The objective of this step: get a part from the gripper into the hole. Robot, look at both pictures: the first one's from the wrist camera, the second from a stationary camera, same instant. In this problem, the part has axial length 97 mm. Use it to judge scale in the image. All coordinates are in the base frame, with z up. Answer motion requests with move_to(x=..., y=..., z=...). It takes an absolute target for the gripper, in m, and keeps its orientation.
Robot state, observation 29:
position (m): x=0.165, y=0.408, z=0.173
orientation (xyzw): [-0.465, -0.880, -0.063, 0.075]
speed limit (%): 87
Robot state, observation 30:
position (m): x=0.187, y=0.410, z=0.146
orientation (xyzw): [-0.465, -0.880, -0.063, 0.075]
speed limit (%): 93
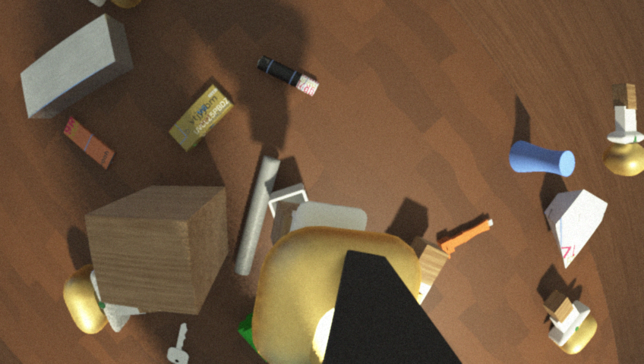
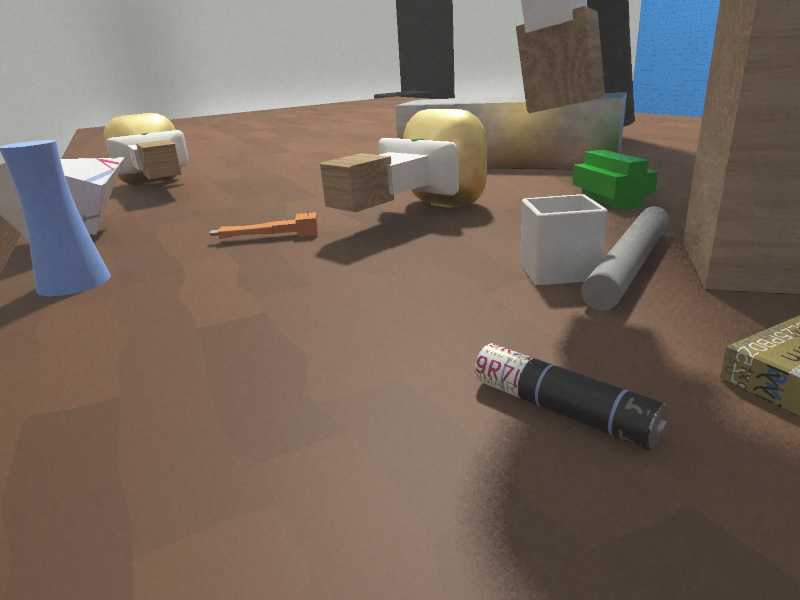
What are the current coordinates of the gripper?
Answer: x=0.187, y=0.410, z=0.146
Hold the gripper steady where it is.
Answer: move_to(x=0.187, y=0.410, z=0.146)
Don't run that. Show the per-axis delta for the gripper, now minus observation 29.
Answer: x=0.022, y=0.002, z=-0.027
